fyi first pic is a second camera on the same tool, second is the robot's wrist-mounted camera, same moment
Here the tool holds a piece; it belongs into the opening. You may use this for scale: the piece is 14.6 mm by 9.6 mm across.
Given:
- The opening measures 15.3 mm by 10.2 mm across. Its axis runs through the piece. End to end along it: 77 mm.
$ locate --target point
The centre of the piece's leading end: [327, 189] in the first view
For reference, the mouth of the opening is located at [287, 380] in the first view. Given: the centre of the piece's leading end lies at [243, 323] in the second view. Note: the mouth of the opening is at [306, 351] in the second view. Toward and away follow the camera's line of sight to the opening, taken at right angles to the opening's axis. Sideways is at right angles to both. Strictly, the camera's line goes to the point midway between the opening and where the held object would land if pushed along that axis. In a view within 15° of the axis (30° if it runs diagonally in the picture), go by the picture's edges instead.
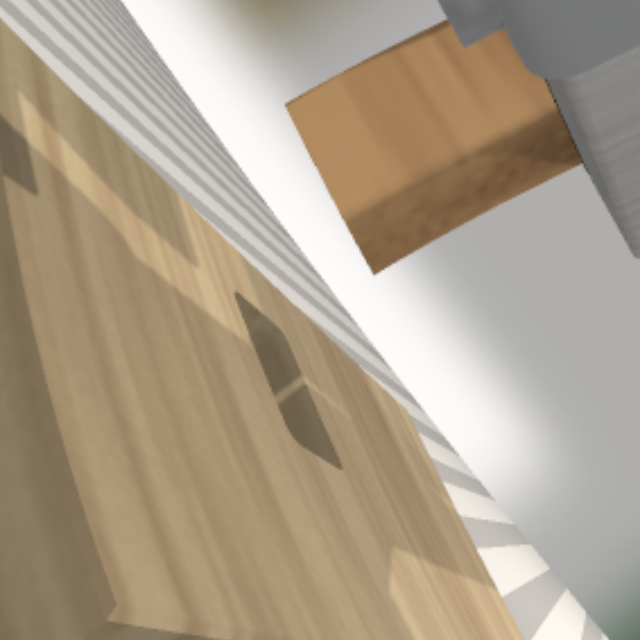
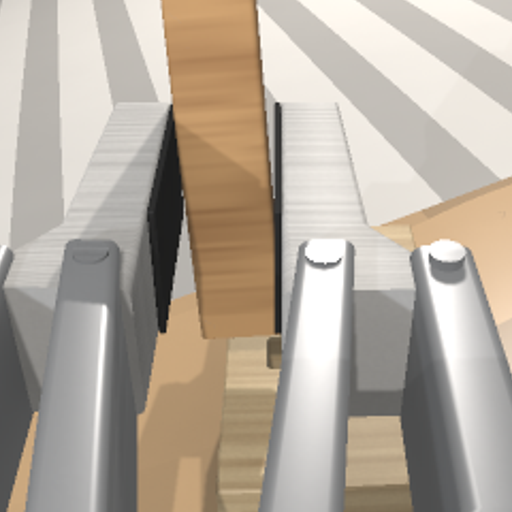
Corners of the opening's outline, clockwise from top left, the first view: [230, 285], [284, 332], [346, 473], [292, 440]
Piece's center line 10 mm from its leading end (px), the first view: [437, 128]
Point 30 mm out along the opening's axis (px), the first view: [615, 188]
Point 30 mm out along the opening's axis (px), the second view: [303, 216]
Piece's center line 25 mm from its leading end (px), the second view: [229, 197]
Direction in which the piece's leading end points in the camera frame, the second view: [0.08, 0.93, 0.36]
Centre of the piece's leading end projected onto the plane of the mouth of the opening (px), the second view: [246, 365]
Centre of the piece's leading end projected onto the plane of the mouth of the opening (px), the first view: [224, 257]
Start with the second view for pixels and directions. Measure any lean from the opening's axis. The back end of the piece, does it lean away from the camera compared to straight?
Yes
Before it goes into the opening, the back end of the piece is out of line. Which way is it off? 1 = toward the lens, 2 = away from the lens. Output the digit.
2
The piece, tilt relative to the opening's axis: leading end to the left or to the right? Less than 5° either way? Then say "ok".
ok
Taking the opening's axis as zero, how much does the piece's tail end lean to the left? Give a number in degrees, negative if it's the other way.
+2
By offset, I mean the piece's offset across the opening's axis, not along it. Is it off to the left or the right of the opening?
left
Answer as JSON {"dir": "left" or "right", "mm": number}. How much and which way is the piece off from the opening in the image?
{"dir": "left", "mm": 12}
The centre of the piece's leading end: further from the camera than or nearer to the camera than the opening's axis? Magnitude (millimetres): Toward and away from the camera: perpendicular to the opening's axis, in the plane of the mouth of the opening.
4 mm nearer
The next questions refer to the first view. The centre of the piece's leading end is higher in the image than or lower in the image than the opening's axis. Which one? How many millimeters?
12 mm higher
